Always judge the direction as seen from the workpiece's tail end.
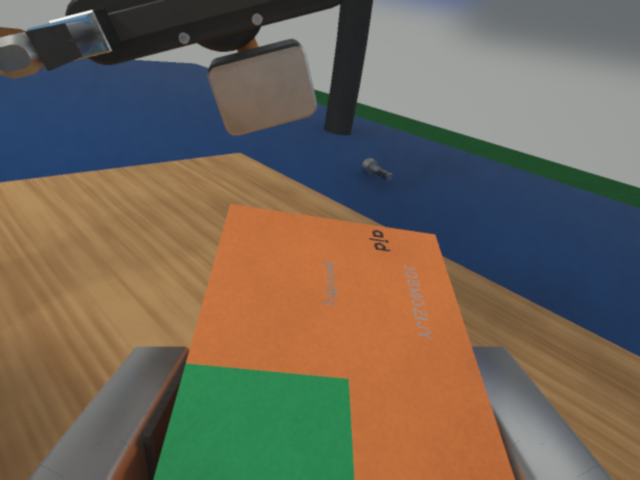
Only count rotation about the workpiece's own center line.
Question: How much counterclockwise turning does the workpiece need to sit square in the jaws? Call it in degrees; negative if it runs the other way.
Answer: 11
